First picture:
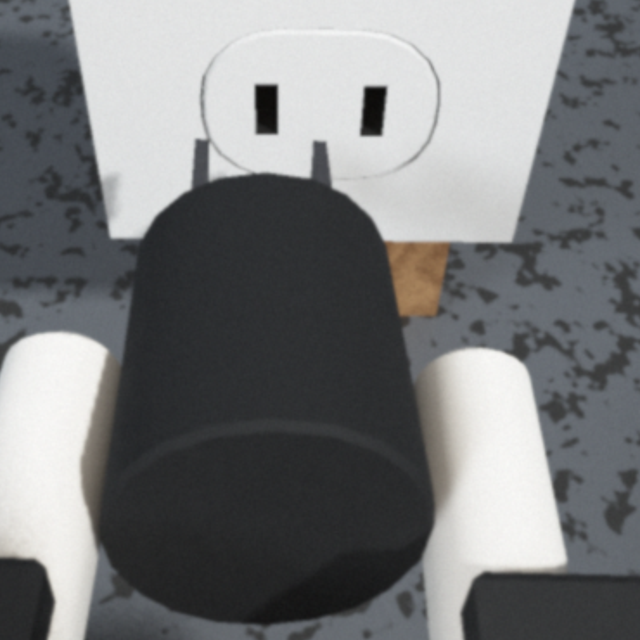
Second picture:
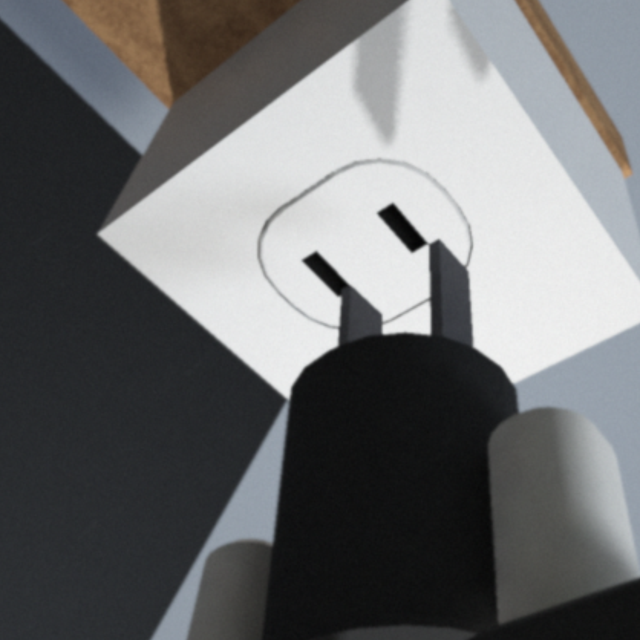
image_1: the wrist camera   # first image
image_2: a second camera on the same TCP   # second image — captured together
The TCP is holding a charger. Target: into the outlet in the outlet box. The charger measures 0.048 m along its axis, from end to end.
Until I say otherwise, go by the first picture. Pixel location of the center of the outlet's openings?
[320, 110]
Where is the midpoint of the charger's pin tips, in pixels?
[260, 162]
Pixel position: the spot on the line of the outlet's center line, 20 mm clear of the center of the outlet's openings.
[323, 230]
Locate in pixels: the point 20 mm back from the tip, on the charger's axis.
[263, 280]
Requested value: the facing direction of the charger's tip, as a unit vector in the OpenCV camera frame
[-0.06, -0.61, 0.79]
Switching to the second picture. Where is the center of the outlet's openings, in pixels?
[364, 252]
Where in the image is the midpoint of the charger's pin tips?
[404, 278]
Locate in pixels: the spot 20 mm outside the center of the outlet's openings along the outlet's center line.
[348, 353]
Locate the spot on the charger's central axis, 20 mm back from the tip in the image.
[404, 413]
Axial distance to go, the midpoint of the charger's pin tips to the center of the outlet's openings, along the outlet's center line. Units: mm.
10.2 mm
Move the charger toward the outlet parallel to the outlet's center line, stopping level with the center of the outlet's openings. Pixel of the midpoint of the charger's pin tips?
[408, 230]
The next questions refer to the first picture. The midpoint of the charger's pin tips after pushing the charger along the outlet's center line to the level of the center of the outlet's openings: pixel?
[262, 104]
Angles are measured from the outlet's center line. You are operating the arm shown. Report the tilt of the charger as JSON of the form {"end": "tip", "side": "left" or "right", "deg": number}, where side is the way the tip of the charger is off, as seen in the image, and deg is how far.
{"end": "tip", "side": "left", "deg": 2}
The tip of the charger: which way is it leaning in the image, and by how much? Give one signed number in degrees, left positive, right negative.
2°
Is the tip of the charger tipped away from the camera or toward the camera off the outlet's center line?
Away
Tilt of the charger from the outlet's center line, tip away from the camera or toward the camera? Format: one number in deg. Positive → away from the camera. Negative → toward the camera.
+8
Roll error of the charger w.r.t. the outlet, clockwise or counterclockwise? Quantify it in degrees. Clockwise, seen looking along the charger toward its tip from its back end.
Clockwise, 2°
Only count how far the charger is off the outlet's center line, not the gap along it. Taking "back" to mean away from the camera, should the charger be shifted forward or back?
back
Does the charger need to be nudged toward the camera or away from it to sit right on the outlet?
Away from it
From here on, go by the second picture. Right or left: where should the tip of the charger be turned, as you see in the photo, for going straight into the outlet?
right
